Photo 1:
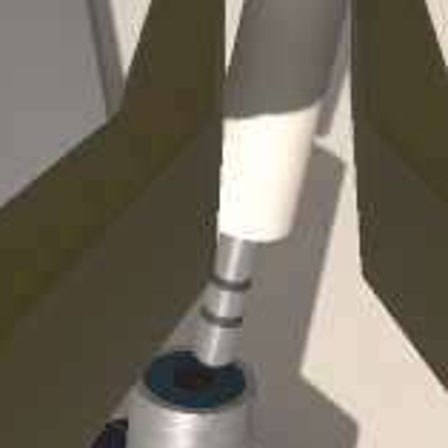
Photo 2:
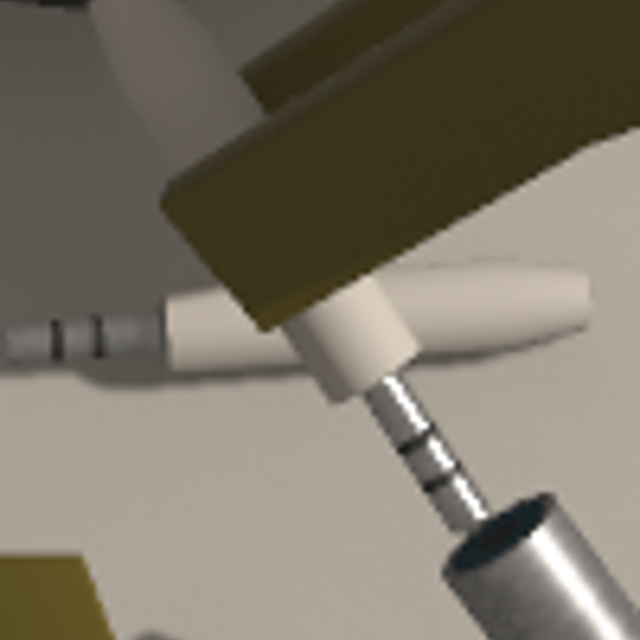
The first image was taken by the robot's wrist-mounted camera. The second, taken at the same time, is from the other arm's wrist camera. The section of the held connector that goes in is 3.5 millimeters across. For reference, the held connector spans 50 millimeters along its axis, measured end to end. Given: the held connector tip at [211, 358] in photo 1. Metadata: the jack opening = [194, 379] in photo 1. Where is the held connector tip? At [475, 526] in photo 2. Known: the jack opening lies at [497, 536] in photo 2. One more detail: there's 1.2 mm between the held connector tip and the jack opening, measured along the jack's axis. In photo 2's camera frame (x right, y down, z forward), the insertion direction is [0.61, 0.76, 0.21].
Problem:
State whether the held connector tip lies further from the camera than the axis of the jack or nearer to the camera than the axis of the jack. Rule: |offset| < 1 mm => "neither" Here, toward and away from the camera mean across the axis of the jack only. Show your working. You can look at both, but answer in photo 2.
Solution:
Photo 2: tip at [475, 526], jack at [497, 536]
Photo 1: tip at [211, 358], jack at [194, 379]
Let g be the gap along the axis, d the offset away from photo 2's camera, and s the offset to the right in photo 2
s ≈ -0.9 mm
In photo 2 it looks 1.6 mm out along the axis: 0.96 g + 0.29 d = 1.6
In photo 1 it looks 1.3 mm across the axis (right is positive): 0.91 d + 0.41 s = 1.3
Solving: g = 1.1 mm, d = 1.8 mm
=> further

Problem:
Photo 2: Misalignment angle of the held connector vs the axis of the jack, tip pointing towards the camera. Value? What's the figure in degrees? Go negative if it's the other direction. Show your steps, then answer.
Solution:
If it were straight, the held connector would be seen about 73° from end-on
It's seen about 79° from end-on
Its back end leans 79 - 73 = 6° further from the camera, so its tip points nearer to the camera
=> 6

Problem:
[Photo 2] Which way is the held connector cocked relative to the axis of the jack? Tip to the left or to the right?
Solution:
left

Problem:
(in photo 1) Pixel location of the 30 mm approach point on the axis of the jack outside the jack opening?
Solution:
[225, 52]

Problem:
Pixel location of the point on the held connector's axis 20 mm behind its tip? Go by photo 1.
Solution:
[260, 150]

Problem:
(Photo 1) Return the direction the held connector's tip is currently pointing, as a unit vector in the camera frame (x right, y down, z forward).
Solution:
[-0.21, 0.89, 0.39]

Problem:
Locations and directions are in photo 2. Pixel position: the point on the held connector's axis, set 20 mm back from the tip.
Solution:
[331, 310]

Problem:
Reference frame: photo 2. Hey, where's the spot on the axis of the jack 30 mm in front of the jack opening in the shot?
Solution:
[267, 225]

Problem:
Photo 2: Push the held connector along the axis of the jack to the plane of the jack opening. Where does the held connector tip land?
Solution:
[483, 538]

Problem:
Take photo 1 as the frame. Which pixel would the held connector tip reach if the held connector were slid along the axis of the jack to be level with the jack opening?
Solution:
[210, 370]
